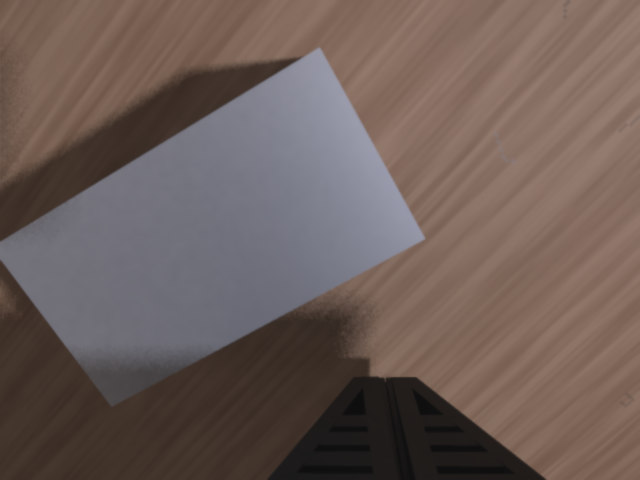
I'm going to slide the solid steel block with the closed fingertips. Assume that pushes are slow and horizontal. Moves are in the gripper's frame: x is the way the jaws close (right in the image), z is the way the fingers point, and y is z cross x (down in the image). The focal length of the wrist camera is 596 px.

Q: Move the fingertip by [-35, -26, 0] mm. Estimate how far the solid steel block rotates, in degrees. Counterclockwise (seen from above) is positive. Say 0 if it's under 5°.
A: -30
